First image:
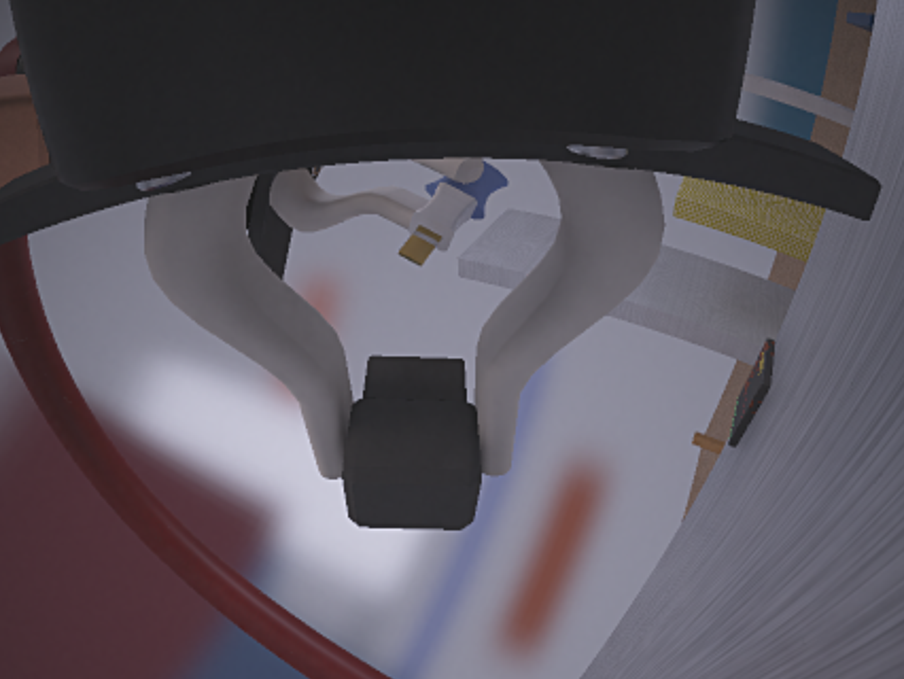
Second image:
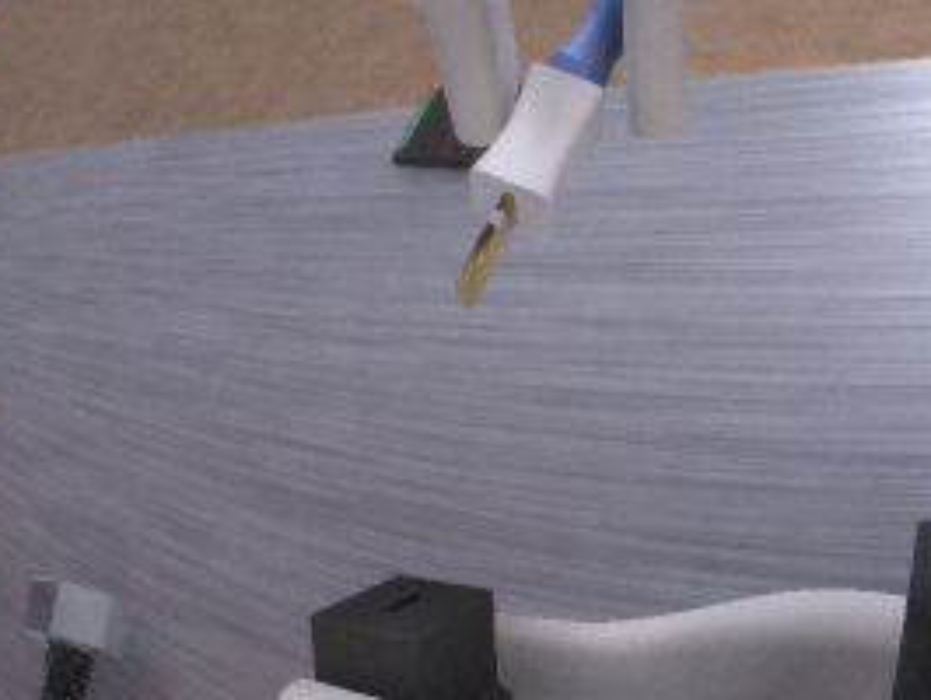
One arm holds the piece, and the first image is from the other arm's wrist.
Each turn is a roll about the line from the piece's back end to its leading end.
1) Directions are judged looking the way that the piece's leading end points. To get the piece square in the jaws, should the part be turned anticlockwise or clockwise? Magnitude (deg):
5° clockwise
